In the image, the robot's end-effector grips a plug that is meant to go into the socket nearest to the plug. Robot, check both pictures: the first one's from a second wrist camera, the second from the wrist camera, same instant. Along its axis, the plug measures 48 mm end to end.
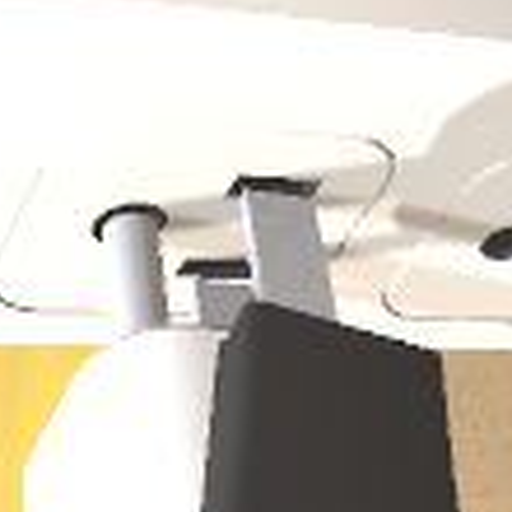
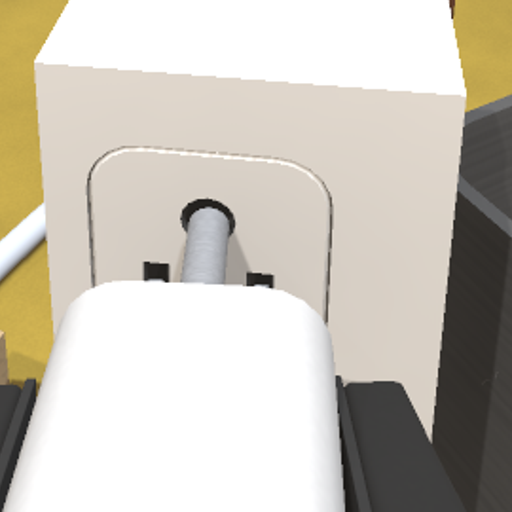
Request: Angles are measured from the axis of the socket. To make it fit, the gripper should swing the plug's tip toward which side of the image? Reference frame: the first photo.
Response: Left

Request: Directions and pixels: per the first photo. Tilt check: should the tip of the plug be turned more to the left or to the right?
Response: left

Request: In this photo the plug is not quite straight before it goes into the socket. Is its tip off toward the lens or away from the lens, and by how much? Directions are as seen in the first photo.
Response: Away from the lens, 6°

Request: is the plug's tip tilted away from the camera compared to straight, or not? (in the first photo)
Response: yes

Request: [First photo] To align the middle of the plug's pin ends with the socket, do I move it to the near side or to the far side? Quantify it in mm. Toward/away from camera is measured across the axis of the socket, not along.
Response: far side, 0.3 mm
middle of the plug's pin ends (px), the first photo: [194, 234]
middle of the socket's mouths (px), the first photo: [193, 227]
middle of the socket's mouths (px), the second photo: [208, 260]
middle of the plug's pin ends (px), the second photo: [208, 265]
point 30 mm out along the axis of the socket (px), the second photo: [159, 511]
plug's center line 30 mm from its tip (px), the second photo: [184, 498]
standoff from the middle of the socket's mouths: 0.9 mm
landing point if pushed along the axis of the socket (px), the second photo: [209, 260]
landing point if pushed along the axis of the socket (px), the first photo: [192, 225]

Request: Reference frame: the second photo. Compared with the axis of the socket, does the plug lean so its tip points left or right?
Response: left
